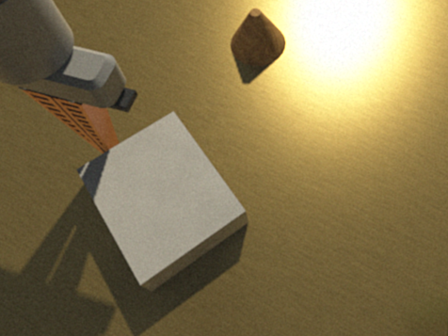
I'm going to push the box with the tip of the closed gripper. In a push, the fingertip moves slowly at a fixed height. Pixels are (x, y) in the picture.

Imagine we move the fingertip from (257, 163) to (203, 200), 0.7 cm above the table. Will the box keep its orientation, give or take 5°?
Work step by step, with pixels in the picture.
In the picture, it goes mostly left.
The center of mass is at (163, 195).
The push's line passes below the center of mass.
Pushing left, below the center of mass, turns it clockwise.
Answer: No
